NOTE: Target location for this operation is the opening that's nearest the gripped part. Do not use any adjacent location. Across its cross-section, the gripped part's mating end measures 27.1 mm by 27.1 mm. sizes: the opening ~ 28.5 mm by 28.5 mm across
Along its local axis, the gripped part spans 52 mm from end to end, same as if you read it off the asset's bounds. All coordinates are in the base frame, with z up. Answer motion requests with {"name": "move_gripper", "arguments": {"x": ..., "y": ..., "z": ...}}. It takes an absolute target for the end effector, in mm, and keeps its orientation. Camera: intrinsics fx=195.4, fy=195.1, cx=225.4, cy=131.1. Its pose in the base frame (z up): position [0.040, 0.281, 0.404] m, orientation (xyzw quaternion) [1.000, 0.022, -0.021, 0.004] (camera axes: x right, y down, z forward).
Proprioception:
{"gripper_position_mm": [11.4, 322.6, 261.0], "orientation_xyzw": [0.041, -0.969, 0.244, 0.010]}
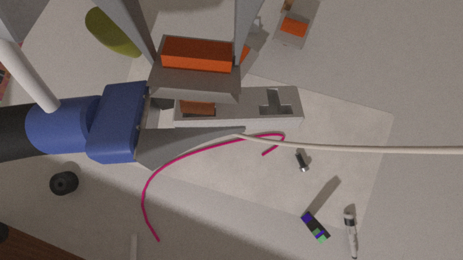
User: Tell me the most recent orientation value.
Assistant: [0.041, -0.969, 0.244, 0.010]

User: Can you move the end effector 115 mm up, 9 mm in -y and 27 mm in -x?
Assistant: {"name": "move_gripper", "arguments": {"x": -15.6, "y": 313.6, "z": 376.0}}
